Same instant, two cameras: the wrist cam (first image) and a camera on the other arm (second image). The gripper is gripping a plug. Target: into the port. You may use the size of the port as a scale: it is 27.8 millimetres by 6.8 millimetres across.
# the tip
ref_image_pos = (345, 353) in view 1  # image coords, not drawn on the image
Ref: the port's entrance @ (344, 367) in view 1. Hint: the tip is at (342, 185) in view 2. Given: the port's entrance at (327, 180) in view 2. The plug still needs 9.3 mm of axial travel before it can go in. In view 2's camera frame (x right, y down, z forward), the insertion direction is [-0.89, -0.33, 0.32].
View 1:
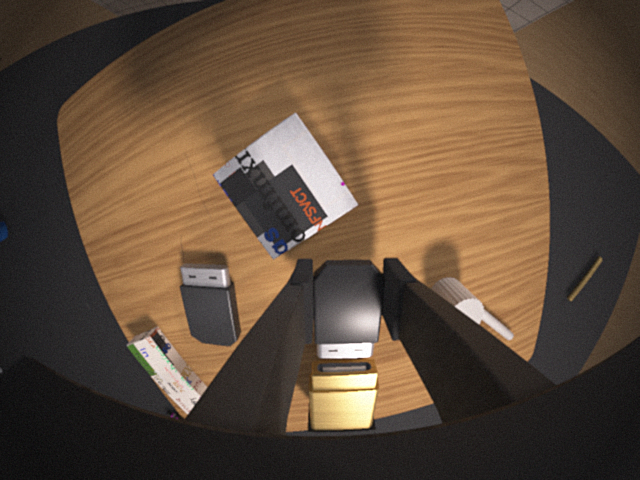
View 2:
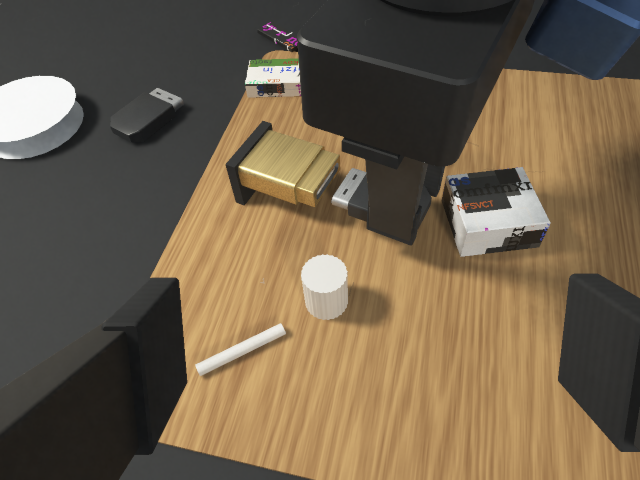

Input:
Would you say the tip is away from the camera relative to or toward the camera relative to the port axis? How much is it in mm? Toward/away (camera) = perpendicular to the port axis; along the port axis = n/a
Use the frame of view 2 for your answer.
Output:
Away, 0.1 mm
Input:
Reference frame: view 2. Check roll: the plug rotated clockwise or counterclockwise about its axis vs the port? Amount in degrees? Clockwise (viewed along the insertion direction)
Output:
0°
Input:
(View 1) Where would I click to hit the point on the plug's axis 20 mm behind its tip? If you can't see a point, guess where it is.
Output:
(346, 320)
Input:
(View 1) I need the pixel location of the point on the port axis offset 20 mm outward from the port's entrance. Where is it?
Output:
(345, 337)
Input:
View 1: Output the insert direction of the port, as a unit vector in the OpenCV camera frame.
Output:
[0.01, 0.96, 0.27]
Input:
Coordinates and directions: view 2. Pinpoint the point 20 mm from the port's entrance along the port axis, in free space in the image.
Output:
(359, 191)
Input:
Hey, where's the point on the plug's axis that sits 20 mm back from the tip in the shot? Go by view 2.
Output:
(375, 196)
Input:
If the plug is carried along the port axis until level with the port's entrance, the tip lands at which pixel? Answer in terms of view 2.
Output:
(327, 180)
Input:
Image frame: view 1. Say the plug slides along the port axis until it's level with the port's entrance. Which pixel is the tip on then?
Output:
(344, 367)
